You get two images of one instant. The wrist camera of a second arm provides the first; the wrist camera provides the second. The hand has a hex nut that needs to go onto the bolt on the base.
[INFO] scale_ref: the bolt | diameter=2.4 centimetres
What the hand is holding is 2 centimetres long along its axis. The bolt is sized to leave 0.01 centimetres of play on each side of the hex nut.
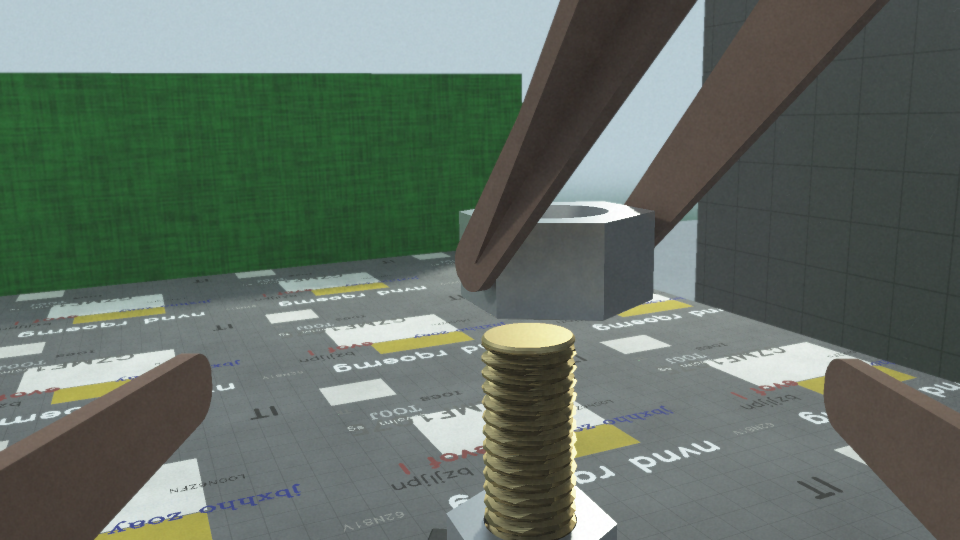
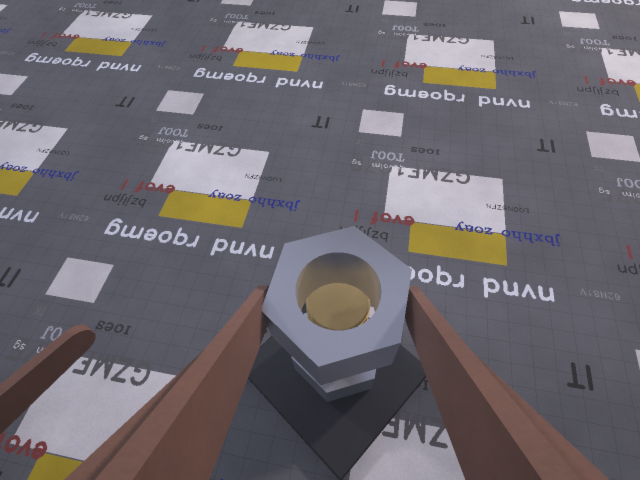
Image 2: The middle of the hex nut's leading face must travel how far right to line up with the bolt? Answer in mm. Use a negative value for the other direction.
0.0
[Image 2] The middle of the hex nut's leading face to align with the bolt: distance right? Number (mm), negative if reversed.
0.0
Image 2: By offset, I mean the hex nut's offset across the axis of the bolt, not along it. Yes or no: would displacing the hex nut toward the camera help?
No
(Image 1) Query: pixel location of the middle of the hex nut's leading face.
(555, 298)
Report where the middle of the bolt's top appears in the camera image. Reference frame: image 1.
(528, 334)
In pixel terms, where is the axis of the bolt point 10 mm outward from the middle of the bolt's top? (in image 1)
(527, 295)
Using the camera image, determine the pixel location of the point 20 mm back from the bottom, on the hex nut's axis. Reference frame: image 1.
(555, 213)
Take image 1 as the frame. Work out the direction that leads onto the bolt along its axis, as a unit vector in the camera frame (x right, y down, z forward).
[0.02, 0.98, 0.20]
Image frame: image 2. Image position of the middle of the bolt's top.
(338, 300)
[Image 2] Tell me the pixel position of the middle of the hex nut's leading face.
(337, 316)
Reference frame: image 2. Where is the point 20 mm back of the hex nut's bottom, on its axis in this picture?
(338, 289)
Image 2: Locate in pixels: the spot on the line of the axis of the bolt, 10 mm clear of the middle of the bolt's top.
(338, 288)
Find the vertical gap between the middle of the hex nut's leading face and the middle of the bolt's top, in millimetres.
11.1 mm
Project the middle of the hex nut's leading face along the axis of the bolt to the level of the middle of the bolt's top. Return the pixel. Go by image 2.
(337, 328)
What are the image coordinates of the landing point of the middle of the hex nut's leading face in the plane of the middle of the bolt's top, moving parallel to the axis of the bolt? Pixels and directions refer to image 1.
(555, 344)
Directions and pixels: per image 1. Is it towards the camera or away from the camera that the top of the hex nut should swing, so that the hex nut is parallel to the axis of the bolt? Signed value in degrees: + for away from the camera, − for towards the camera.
0
